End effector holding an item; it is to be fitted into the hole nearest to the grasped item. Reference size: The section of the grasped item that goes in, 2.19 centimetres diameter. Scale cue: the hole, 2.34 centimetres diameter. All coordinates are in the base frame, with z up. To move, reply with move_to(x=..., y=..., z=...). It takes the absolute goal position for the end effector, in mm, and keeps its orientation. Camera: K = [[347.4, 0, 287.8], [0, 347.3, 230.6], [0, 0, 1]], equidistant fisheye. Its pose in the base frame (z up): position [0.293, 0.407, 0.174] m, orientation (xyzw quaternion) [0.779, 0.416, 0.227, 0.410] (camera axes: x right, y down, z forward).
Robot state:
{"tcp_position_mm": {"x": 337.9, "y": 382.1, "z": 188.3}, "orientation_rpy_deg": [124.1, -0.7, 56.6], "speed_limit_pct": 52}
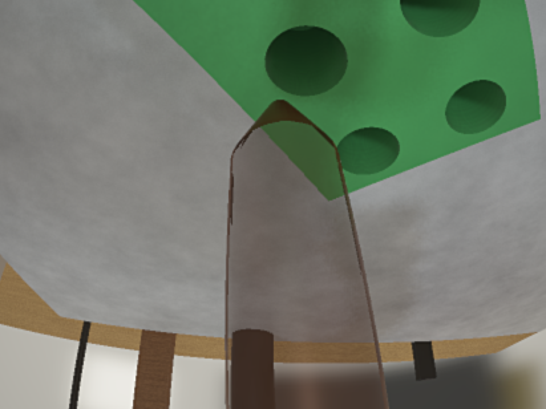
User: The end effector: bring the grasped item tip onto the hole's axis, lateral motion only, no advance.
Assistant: move_to(x=340.1, y=389.4, z=188.3)

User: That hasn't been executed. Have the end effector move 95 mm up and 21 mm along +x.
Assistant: move_to(x=358.9, y=382.1, z=283.3)
